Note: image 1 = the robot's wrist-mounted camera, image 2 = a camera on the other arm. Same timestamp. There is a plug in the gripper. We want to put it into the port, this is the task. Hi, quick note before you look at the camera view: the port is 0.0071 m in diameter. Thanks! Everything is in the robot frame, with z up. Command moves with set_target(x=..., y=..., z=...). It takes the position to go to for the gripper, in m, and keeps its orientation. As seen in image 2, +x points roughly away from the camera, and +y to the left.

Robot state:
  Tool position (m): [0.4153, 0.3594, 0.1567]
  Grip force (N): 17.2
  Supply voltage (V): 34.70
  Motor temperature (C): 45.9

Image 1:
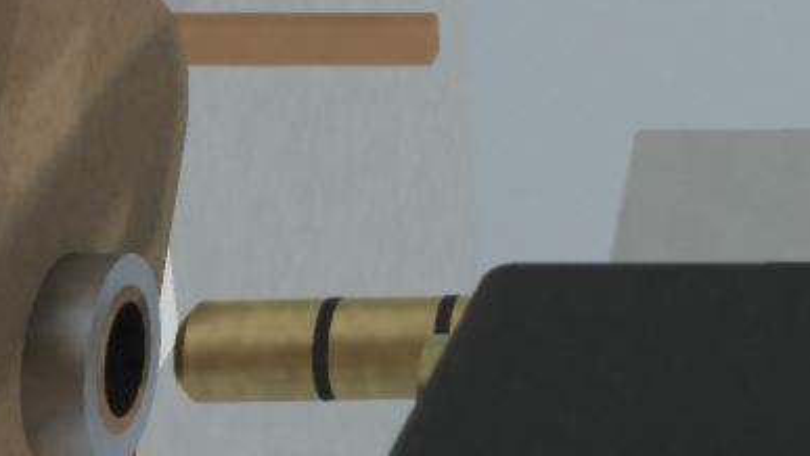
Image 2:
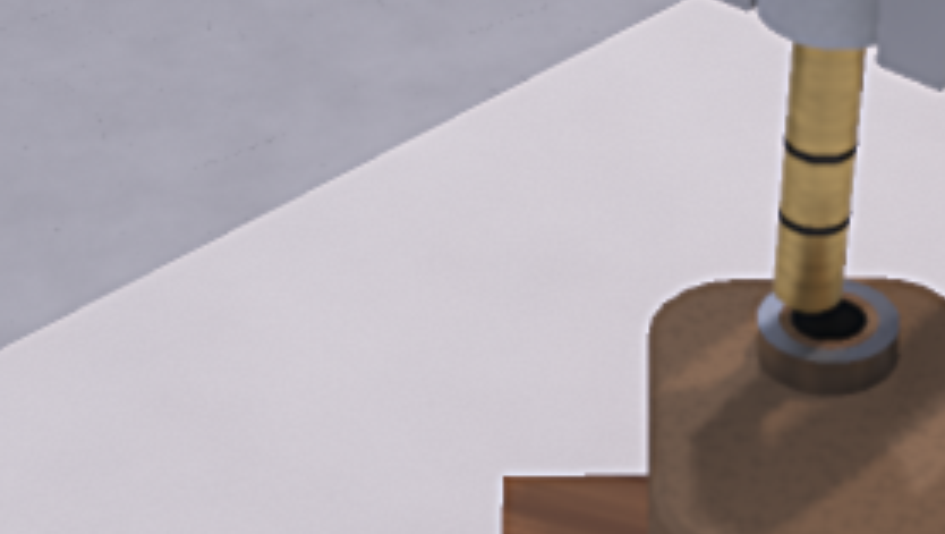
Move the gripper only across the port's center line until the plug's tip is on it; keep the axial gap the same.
set_target(x=0.4162, y=0.3572, z=0.1567)
